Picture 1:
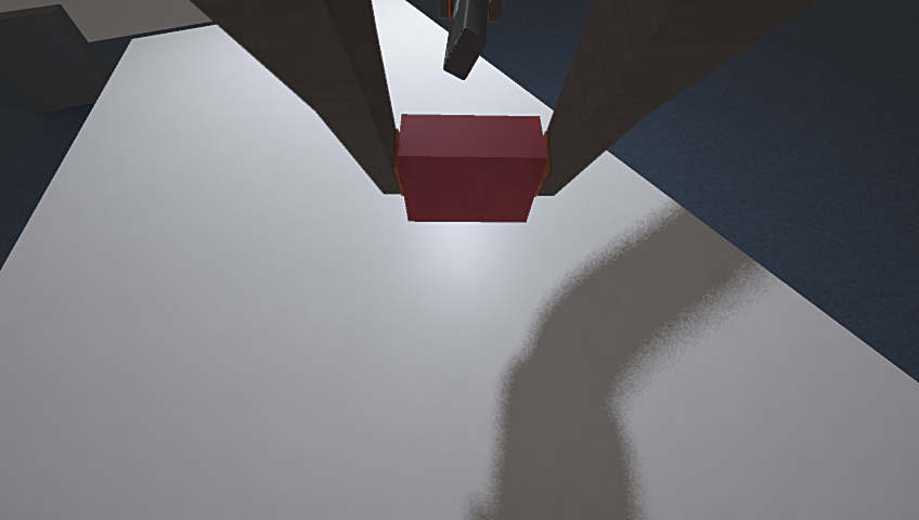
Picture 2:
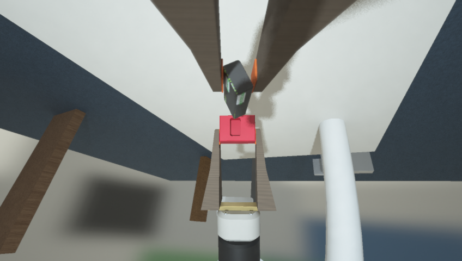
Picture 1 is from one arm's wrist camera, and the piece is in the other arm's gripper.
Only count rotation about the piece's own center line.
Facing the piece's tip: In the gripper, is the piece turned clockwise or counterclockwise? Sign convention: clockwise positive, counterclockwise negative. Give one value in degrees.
25.4
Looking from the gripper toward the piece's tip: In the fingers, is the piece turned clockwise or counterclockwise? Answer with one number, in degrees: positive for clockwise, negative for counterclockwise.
-25.4
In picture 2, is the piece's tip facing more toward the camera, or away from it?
away
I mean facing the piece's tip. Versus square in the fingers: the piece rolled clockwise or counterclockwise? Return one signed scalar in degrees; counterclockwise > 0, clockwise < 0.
-25.4
